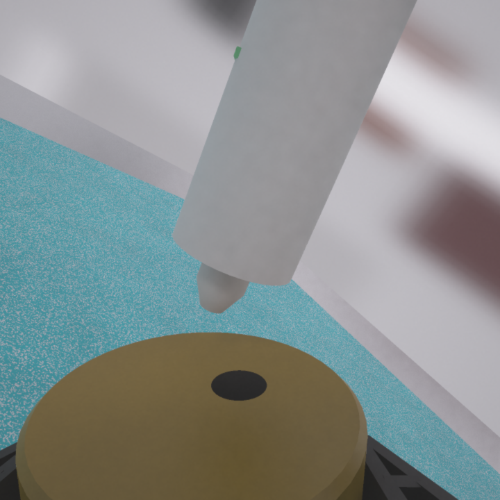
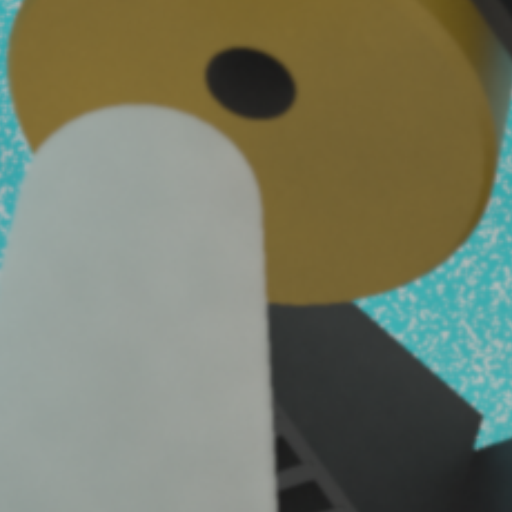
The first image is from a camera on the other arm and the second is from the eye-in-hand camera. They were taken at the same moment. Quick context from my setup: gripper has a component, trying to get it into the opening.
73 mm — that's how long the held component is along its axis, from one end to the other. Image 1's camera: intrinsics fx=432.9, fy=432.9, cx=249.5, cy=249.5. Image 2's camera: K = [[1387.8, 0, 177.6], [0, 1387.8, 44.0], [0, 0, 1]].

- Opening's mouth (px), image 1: [239, 384]
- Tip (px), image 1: [211, 306]
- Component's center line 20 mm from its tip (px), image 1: [256, 195]
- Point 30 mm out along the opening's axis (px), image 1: [240, 200]
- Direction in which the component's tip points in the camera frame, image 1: [-0.37, 0.89, 0.25]
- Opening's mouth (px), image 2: [250, 84]
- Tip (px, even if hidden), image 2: [145, 153]
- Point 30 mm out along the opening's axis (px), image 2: [150, 323]
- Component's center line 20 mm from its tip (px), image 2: [133, 283]
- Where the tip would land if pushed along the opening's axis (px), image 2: [183, 73]
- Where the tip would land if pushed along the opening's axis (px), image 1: [212, 369]
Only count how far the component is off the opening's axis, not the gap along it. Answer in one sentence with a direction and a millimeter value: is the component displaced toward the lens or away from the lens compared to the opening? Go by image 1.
It is displaced 5 mm away from the lens.
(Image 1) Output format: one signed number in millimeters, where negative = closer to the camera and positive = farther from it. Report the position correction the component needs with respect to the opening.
-5
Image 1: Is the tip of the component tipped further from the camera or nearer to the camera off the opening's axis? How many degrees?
3° further
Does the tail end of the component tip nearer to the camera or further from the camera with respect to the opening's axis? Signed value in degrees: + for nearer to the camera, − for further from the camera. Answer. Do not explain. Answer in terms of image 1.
3
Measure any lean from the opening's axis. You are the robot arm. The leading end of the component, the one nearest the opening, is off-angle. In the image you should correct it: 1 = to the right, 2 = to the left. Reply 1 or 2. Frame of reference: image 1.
1
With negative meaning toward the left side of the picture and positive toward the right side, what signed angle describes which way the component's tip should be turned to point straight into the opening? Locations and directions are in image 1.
+21°
